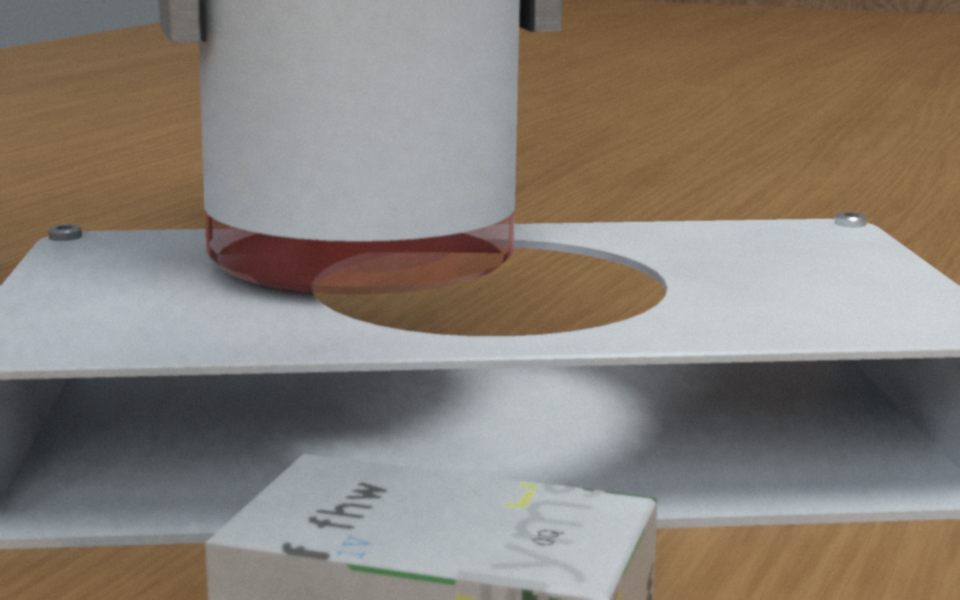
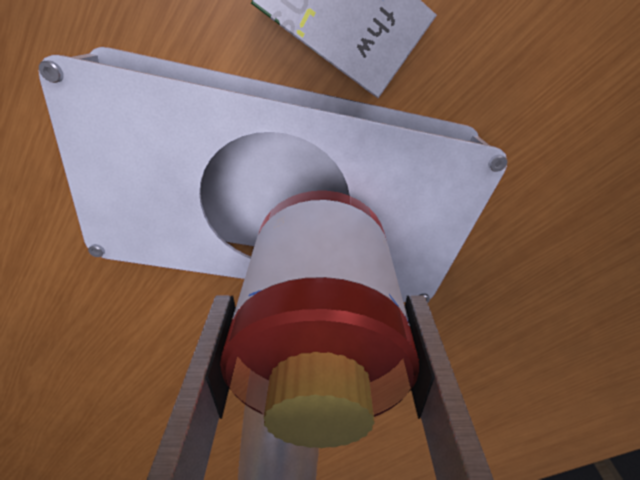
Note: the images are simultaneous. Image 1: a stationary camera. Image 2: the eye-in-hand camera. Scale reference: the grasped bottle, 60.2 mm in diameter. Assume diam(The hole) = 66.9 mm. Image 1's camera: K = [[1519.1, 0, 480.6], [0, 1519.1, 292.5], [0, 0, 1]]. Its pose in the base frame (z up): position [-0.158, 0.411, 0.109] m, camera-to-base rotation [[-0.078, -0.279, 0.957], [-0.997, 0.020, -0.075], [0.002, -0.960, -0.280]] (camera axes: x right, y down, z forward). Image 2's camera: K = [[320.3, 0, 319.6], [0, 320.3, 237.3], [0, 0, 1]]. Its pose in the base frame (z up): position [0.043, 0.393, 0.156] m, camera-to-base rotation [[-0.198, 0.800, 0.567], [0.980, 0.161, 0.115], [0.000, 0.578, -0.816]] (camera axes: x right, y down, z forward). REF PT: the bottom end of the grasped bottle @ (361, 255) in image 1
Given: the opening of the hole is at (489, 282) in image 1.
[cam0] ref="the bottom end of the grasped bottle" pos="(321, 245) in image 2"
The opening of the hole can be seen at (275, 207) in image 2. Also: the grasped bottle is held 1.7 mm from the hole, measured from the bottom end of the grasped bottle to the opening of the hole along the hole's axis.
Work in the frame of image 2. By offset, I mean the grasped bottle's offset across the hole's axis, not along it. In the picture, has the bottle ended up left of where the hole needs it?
No
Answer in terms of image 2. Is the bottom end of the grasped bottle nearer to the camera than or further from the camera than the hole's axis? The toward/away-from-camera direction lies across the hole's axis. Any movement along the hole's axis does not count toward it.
Further
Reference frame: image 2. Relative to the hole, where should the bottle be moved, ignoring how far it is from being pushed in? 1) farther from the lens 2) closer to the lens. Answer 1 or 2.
2
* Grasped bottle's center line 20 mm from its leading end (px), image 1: (360, 155)
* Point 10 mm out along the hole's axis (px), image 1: (489, 231)
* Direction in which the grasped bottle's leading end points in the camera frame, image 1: [-0.02, 0.96, 0.28]
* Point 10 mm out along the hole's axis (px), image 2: (273, 218)
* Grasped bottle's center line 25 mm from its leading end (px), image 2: (321, 281)
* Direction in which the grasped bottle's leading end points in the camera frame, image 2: [0.01, -0.58, 0.82]
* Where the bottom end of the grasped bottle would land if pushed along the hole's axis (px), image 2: (321, 243)
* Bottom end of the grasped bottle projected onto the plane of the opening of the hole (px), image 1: (361, 263)
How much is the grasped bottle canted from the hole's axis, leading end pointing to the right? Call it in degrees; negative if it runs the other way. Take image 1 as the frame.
-1
